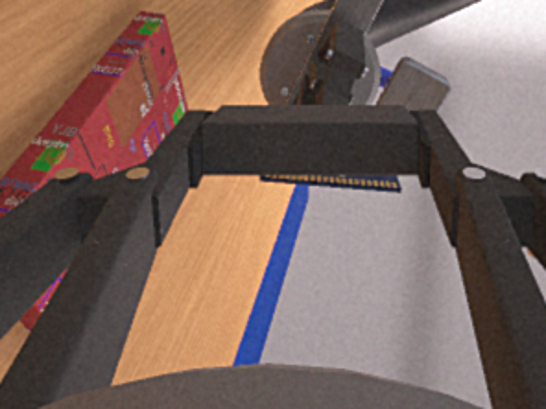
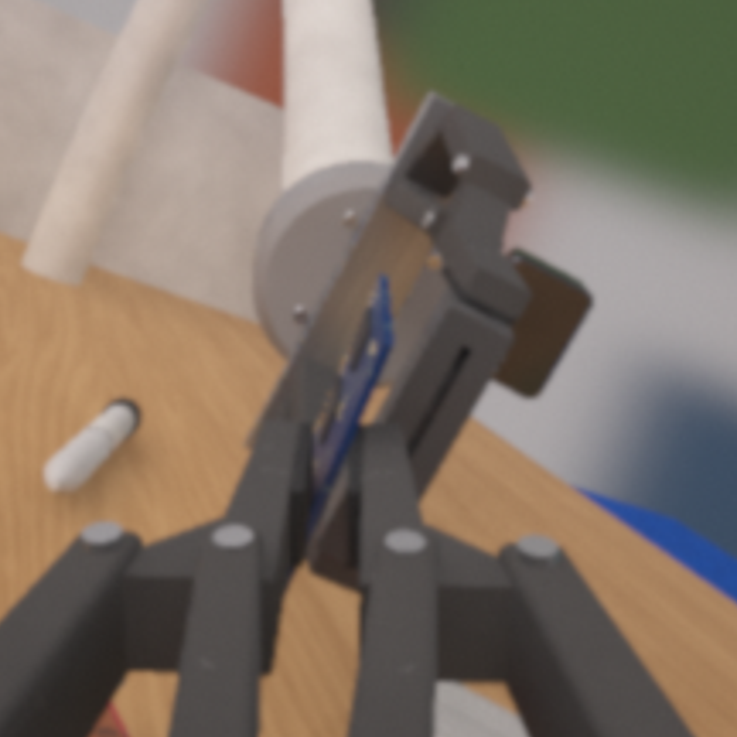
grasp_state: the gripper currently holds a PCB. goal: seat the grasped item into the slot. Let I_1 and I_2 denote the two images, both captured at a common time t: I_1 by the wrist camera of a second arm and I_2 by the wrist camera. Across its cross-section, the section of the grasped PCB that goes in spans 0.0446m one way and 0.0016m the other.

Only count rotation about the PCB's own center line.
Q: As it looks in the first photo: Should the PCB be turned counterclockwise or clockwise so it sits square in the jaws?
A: Clockwise

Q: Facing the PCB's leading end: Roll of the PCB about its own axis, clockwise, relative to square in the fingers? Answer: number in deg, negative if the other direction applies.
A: -20.8
